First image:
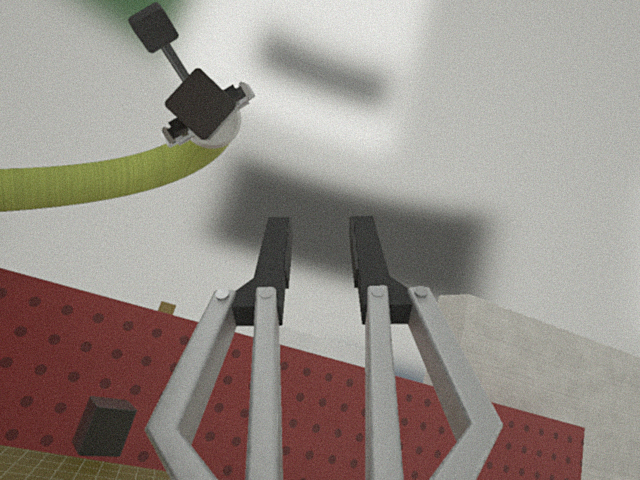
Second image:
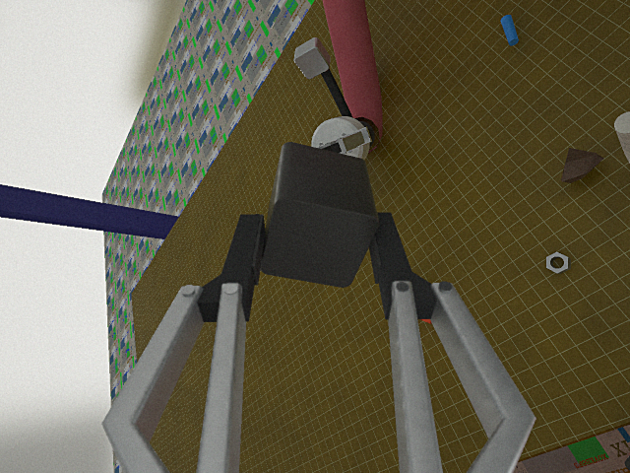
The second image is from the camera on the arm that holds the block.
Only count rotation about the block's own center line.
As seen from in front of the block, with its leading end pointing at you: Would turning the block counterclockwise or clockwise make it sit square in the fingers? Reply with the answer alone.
Clockwise
